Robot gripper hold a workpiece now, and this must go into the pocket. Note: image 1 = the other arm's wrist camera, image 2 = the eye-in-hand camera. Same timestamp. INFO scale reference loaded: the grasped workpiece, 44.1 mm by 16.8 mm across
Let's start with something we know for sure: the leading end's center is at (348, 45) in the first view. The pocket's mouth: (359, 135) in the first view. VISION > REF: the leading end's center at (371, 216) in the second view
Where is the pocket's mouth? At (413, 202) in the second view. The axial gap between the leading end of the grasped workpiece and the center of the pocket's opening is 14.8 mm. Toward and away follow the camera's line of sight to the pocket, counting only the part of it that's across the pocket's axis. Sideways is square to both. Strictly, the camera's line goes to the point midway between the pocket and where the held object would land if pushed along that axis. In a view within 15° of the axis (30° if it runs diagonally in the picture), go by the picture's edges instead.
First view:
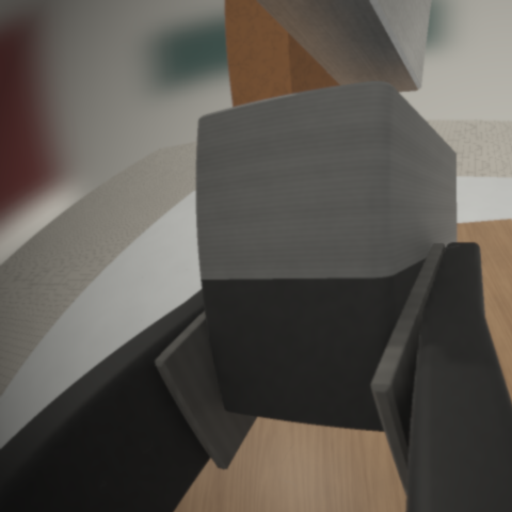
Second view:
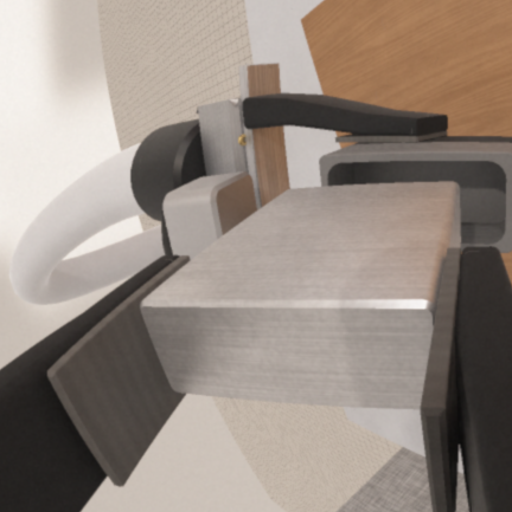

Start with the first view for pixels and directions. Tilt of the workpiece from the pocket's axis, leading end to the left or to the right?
left
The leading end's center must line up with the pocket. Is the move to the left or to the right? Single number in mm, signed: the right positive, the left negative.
3
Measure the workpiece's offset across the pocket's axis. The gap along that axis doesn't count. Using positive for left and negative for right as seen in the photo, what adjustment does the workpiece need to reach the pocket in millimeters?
-3 mm
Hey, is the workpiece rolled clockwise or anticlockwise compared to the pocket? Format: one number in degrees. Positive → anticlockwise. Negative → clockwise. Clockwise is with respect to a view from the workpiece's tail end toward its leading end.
0.0
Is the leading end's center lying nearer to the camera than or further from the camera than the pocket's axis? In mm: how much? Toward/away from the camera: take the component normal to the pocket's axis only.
nearer, 6 mm
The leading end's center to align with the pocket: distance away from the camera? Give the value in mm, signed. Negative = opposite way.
6
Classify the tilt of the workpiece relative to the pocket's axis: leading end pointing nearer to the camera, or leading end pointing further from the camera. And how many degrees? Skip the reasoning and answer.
nearer, 5.9°
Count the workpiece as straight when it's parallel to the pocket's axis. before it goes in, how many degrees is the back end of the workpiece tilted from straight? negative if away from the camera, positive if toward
-5.9°
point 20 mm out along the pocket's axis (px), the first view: (365, 34)
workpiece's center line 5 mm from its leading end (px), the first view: (352, 22)
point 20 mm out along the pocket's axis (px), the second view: (391, 224)
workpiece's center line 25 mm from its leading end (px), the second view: (343, 255)
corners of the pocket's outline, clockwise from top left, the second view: (325, 163), (506, 161), (505, 245), (334, 240)
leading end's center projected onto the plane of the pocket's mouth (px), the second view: (389, 201)
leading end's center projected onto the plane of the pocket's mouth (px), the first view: (342, 128)
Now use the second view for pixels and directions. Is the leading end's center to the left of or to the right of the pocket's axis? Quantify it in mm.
left, 7 mm
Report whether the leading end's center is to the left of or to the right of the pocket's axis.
left
